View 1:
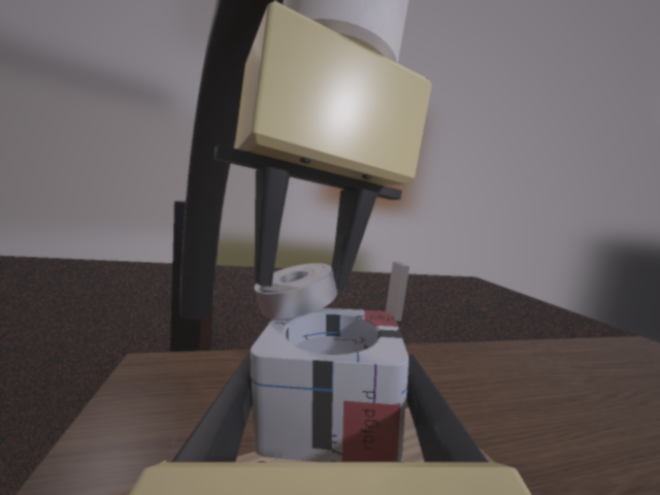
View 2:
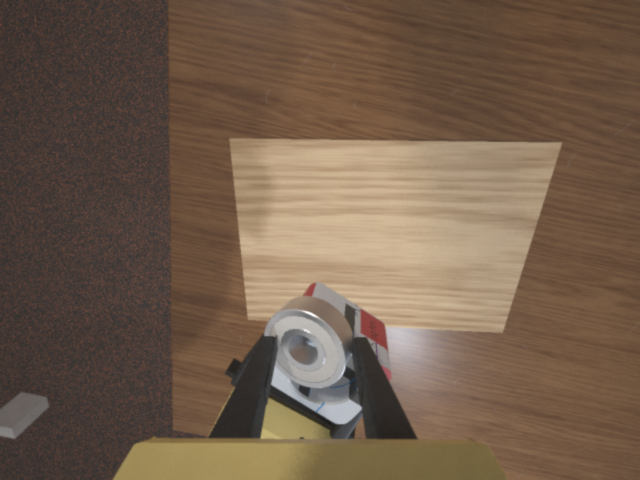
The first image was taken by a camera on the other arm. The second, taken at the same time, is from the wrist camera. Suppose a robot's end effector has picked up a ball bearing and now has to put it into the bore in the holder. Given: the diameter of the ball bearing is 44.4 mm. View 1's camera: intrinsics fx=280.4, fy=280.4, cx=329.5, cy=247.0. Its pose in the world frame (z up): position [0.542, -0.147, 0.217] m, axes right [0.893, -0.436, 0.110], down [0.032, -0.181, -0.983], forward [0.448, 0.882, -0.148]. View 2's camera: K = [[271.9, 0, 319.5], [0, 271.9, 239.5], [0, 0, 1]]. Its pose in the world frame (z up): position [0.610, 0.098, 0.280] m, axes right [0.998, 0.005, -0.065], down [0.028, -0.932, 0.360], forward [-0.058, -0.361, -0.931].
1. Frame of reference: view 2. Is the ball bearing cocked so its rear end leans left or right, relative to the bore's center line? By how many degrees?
left, 13°

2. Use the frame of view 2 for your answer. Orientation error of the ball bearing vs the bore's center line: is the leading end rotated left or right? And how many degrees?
right, 13°

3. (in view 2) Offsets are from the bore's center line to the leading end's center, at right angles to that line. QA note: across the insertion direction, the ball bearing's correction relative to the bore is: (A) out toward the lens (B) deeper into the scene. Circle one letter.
B

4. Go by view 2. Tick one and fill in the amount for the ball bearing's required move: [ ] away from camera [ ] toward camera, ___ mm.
Away from camera, 31.8 mm
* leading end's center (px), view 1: [299, 299]
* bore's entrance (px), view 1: [332, 329]
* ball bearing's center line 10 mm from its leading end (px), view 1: [295, 283]
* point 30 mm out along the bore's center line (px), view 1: [333, 268]
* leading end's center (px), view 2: [313, 333]
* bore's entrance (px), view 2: [323, 375]
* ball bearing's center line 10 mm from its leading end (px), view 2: [306, 344]
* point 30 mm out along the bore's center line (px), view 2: [314, 422]
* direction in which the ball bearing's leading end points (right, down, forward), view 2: [0.37, -0.27, 0.89]
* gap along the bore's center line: 5.3 mm
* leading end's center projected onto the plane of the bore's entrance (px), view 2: [315, 327]
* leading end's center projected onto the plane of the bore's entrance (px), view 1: [299, 308]

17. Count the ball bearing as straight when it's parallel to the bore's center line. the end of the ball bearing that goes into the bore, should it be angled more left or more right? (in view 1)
left

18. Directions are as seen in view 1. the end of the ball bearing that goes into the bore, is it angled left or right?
right
